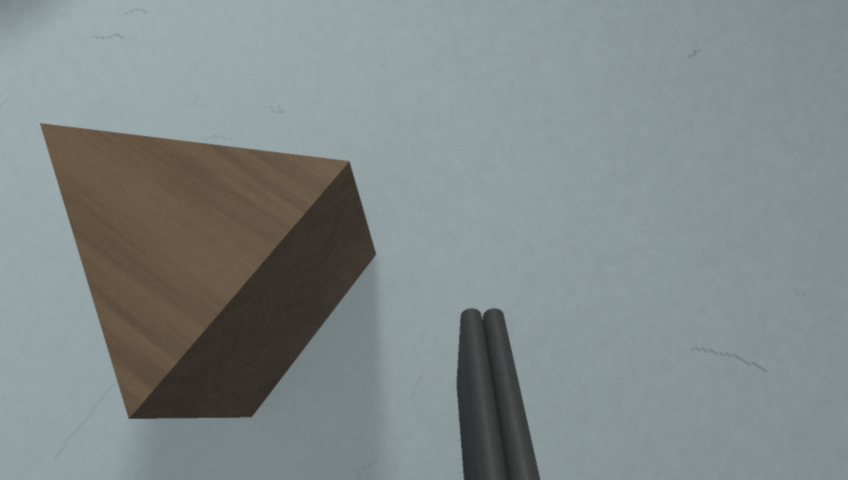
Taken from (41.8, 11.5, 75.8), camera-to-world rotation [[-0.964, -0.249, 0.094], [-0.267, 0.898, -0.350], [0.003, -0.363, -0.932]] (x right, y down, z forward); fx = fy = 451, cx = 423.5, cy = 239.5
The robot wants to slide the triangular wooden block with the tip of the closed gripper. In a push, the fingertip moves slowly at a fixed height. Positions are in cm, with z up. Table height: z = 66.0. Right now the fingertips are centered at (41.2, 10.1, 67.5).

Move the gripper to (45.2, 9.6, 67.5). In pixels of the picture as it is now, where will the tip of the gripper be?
(281, 264)

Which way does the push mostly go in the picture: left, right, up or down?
left

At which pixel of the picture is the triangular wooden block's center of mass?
(232, 266)

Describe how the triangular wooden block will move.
It slides, and turns counterclockwise by about 20° (seen from above).

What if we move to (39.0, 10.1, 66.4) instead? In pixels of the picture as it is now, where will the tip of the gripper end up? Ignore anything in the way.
(579, 386)

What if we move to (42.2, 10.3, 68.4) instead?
(420, 333)

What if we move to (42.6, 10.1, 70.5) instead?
(392, 282)
